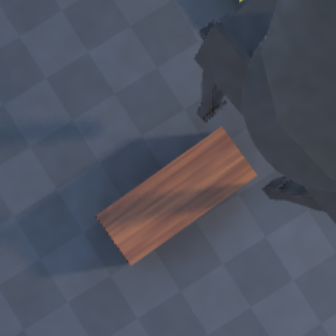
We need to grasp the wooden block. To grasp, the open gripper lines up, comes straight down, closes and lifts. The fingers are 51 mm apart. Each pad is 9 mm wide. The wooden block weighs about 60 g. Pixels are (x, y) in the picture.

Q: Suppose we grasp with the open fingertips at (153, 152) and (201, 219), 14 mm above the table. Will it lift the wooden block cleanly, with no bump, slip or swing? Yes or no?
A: Yes
